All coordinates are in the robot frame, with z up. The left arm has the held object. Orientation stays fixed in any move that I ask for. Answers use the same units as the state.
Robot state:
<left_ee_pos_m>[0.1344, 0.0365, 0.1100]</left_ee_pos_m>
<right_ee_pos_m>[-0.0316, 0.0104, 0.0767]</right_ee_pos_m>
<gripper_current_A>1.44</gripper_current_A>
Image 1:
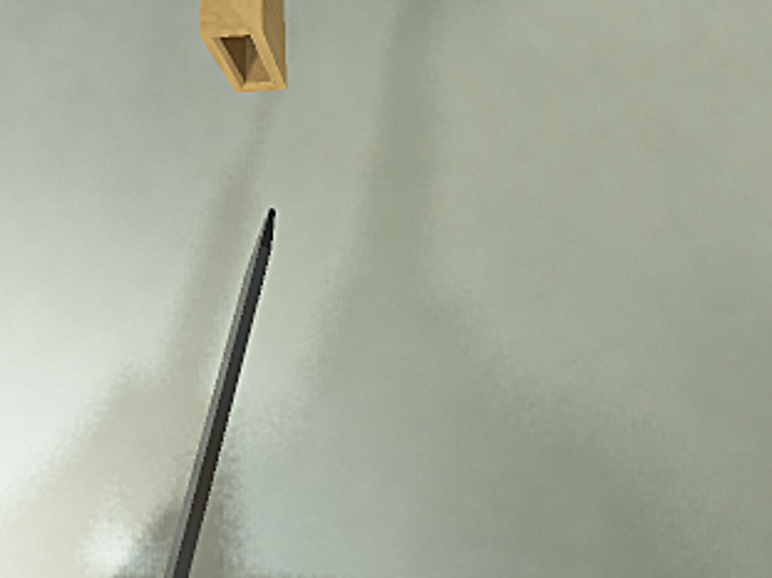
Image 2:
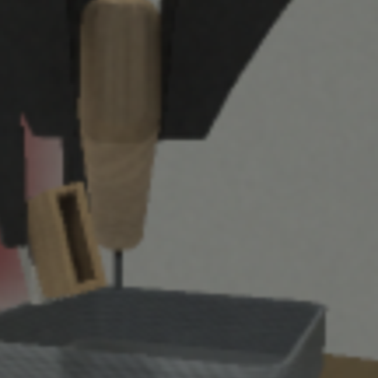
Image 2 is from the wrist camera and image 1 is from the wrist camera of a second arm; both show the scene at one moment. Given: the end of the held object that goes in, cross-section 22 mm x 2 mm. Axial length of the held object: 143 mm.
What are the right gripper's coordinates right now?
[-0.0316, 0.0104, 0.0767]

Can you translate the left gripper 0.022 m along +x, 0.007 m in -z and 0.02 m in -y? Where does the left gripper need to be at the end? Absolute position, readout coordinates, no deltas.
[0.1564, 0.0165, 0.1030]
